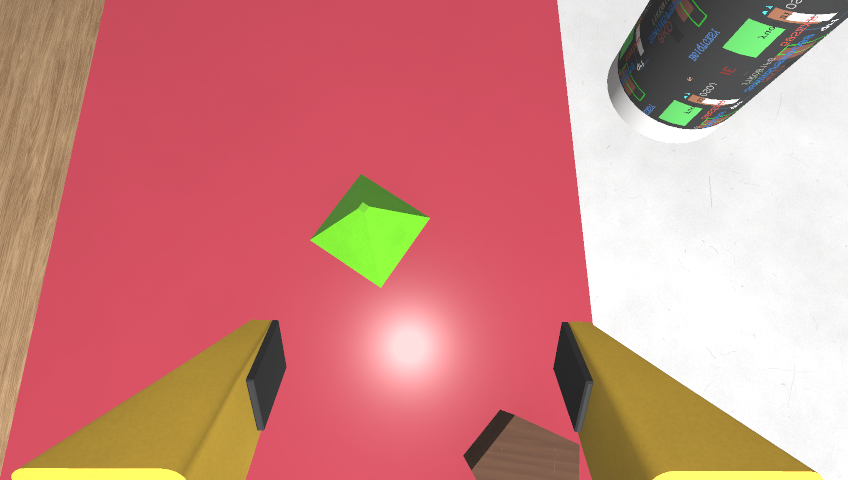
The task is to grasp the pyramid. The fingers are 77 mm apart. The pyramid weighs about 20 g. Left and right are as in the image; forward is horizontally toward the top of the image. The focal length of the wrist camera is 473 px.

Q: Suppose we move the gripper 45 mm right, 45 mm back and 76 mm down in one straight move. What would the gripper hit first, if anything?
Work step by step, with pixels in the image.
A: Path of the gripper's tip: [420, 344] to [530, 469]
Height above the table: 96 mm to 20 mm
Nothing is in the way.
Answer: Nothing
